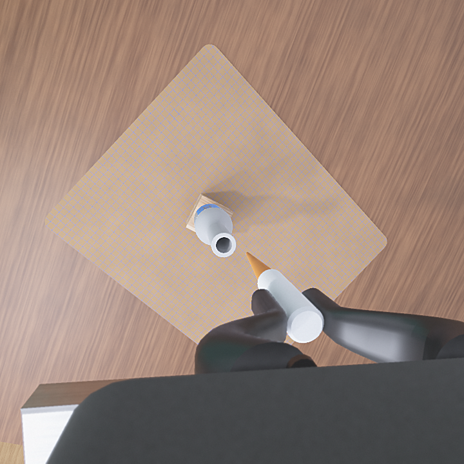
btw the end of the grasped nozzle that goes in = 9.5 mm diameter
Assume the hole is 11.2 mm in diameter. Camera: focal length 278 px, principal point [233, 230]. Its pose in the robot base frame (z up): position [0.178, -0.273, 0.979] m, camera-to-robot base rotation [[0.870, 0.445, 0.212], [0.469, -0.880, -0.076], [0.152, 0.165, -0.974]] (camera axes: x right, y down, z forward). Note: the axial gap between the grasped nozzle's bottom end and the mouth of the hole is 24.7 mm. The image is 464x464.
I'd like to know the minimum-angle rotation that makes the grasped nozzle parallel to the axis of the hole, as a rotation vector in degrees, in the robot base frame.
[0, 0, 0]

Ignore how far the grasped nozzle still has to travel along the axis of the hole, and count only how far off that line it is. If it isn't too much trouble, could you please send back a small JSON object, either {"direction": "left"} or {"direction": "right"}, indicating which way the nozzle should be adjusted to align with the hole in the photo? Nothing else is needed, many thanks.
{"direction": "left"}

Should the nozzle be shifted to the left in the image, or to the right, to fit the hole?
It should be shifted to the left.

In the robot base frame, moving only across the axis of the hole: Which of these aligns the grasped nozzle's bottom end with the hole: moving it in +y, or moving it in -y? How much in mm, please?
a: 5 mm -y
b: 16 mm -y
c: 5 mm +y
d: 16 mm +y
a

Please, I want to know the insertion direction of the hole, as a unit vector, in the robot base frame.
[0.00, 0.00, -1.00]

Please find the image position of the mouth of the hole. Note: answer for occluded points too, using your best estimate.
[224, 245]

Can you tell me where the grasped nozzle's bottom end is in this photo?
[247, 253]

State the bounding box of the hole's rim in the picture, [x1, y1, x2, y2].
[215, 237, 232, 253]

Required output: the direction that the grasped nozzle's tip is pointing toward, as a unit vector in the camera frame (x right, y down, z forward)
[-0.15, -0.17, 0.97]

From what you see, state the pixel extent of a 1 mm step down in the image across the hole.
1.4

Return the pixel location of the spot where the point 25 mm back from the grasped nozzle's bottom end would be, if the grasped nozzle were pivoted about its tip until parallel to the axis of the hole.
[257, 265]

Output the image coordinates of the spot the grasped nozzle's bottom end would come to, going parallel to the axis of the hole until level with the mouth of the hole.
[240, 244]
